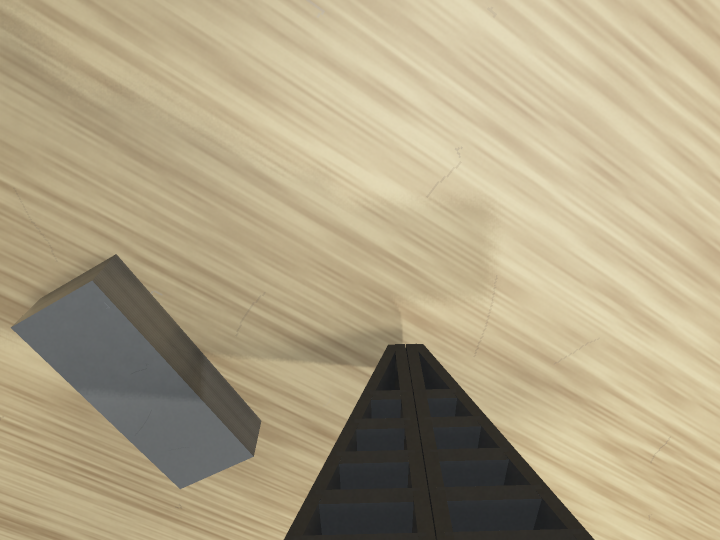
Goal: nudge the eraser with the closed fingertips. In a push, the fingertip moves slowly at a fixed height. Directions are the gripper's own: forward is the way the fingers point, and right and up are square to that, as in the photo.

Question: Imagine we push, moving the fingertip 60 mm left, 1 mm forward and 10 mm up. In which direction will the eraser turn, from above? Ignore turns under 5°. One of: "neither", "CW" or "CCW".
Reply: CCW

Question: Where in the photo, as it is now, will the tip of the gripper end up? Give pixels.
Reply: [140, 340]
